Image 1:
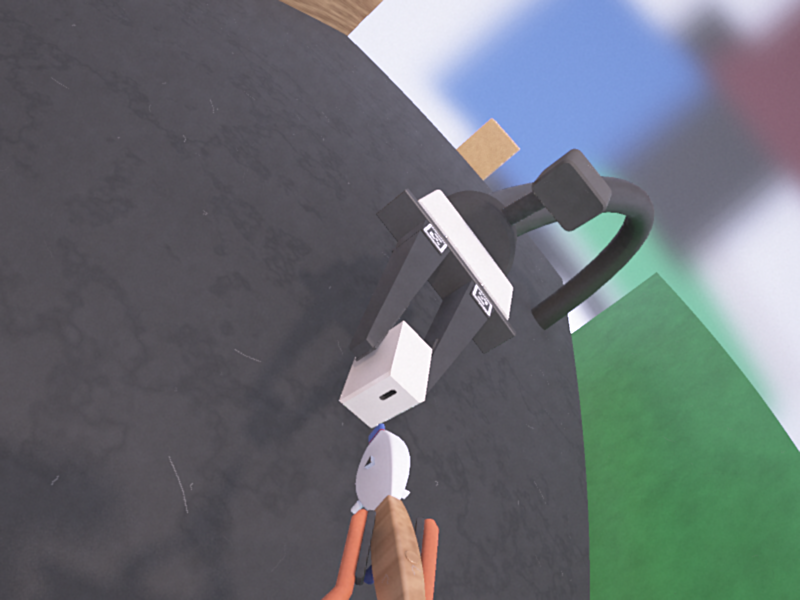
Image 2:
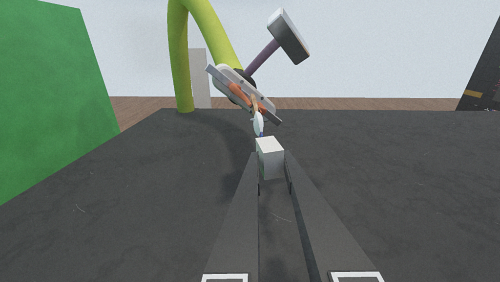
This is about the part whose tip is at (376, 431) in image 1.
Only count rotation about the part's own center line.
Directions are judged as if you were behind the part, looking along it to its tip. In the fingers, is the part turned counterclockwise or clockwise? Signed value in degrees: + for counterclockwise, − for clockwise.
-29
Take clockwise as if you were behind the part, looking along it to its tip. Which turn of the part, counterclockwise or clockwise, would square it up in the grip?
counterclockwise
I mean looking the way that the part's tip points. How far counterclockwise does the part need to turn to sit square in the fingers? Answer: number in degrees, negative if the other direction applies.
29
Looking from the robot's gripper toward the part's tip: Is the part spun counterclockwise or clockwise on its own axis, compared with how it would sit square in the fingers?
clockwise
